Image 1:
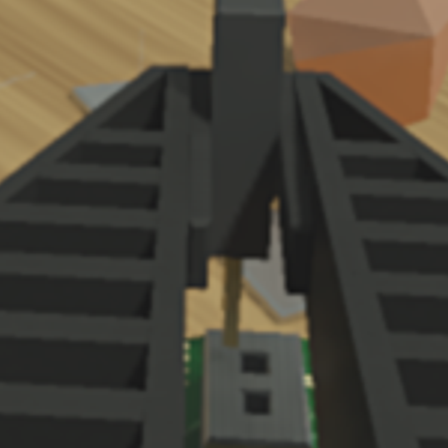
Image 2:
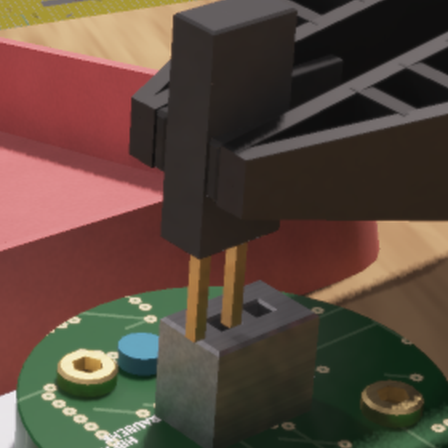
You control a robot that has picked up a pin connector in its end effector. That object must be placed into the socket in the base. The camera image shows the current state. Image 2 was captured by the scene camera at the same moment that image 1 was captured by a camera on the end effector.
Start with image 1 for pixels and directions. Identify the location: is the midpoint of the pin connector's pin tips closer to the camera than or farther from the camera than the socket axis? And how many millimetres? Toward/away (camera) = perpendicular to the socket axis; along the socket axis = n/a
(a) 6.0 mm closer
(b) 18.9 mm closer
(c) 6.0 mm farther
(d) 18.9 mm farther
c
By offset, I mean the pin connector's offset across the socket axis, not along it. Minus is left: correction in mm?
2.9 mm
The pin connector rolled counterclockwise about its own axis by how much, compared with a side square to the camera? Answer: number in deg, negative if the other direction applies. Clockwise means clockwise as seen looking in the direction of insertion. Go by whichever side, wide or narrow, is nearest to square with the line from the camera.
4
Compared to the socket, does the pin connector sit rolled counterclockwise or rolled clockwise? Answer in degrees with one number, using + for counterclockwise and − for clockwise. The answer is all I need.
0
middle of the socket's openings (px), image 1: (255, 381)
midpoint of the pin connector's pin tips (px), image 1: (229, 323)
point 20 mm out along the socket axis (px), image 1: (267, 199)
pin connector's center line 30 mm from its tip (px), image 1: (245, 52)
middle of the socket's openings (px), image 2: (240, 314)
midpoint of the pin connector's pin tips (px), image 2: (213, 330)
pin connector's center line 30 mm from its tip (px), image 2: (231, 73)
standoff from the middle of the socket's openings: 1.3 mm
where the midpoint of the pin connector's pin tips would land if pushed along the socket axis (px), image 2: (212, 341)
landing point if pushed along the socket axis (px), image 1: (229, 334)
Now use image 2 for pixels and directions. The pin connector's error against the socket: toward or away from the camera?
Toward
